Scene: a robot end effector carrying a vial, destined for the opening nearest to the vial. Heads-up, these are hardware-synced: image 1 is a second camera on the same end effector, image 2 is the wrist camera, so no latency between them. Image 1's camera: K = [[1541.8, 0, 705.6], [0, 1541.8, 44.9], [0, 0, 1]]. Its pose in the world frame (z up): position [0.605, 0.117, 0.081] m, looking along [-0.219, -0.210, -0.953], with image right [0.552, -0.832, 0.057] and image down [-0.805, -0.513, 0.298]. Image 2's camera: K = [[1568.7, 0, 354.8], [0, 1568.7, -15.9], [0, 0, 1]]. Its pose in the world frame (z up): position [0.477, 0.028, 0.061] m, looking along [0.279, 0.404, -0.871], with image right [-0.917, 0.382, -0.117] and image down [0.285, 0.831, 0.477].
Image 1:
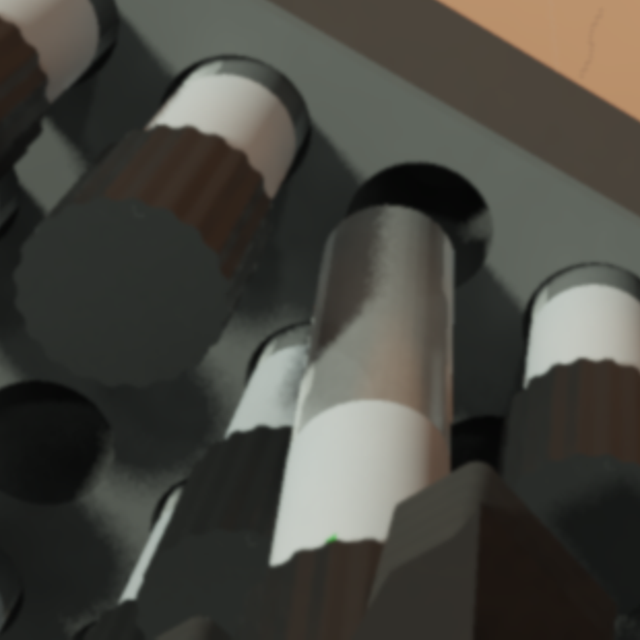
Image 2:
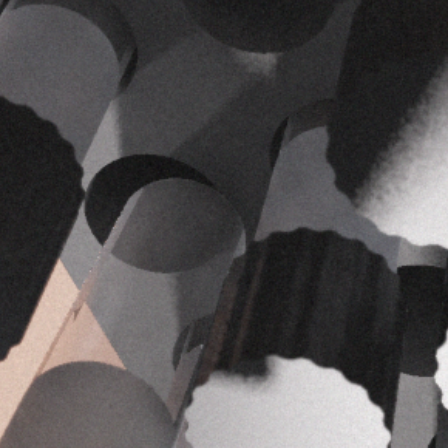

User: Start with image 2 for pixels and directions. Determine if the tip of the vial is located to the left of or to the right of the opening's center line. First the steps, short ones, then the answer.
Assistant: Leading end at [184, 231], opening at [155, 214]
Gap along the axis ≈ 2.1 mm
Pushed straight in, it lands at [189, 217]
Its miss has a component of 32.1 px to the right
Scale that way ≈ 10.51 px/mm
Offset = 32.1 / 10.51 = 3.1 mm
Answer: Right

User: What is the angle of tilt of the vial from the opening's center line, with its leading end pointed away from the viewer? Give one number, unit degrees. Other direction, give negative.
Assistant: 8

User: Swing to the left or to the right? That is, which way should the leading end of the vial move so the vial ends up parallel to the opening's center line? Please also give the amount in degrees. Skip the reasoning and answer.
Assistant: Left, 3 deg
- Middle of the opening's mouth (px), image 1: [419, 229]
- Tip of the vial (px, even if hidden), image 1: [389, 256]
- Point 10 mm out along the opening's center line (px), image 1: [406, 275]
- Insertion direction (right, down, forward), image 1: [-0.06, -0.30, 0.95]
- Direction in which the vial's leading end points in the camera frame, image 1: [-0.14, -0.40, 0.90]
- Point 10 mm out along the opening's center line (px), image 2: [130, 282]
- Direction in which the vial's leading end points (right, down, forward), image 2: [0.12, -0.35, 0.93]
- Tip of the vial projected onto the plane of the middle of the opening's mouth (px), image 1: [392, 247]

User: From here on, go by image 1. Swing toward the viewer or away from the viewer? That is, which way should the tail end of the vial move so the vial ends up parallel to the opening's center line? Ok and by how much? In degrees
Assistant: Toward, 5 deg
